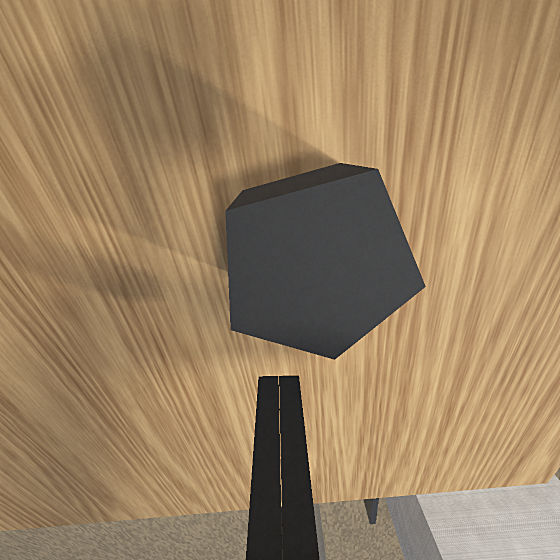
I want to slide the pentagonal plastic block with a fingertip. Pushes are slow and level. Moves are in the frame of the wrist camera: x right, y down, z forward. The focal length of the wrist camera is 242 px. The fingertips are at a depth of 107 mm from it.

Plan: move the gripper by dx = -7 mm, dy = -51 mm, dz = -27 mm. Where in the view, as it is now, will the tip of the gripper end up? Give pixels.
(258, 264)

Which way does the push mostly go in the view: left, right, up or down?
up

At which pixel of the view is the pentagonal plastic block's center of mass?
(310, 257)

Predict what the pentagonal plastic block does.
It slides, and turns clockwise by about 30° (seen from above).
